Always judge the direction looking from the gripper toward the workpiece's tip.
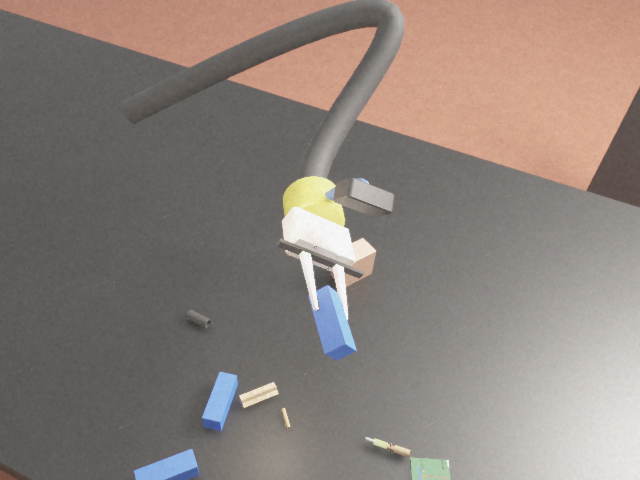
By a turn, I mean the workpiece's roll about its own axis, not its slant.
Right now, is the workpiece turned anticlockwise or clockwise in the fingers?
anticlockwise
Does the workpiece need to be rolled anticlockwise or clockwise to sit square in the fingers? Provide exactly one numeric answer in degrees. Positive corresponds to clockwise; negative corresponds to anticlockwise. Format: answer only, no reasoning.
24.1
